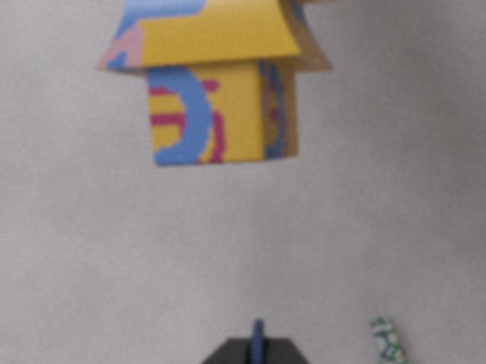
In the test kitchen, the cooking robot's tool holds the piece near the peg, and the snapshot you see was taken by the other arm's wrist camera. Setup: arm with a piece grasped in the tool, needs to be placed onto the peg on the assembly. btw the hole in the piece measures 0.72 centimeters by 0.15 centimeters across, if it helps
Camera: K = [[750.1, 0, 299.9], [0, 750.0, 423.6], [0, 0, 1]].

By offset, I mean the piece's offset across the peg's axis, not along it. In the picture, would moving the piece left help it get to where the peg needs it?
No
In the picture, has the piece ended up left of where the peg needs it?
Yes
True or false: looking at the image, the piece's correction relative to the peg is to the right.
True
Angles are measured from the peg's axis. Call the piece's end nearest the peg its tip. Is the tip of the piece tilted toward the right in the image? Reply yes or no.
yes
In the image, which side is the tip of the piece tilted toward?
Right
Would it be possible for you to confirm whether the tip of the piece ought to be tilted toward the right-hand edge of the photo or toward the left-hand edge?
It ought to be tilted toward the left-hand edge.
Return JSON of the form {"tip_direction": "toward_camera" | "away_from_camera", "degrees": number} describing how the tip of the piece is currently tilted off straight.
{"tip_direction": "toward_camera", "degrees": 3}
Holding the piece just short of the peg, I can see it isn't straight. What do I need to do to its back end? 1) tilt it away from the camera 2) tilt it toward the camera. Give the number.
2
